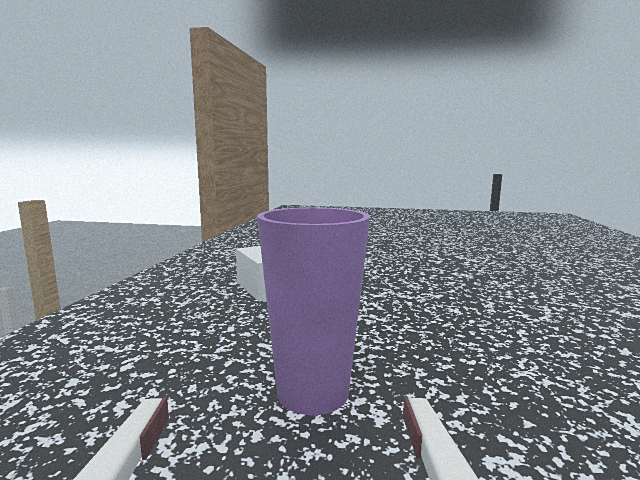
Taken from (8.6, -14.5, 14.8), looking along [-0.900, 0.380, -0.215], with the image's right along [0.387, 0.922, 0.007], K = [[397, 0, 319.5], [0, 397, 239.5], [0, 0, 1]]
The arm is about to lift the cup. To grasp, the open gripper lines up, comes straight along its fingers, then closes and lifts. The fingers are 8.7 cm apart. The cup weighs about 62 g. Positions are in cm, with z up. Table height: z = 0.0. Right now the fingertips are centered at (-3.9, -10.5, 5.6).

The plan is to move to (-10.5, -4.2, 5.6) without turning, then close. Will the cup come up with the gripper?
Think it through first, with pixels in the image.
Open fingertips: (278, 315) and (428, 315)
Their height above the table: 5.6 cm
Way in: a finger hits the cup at (276, 315).
Answer: No

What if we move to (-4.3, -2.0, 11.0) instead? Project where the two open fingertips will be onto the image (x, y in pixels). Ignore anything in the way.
(367, 243) and (567, 244)

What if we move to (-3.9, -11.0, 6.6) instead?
(149, 384) and (391, 384)

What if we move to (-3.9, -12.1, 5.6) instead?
(119, 418) and (365, 417)
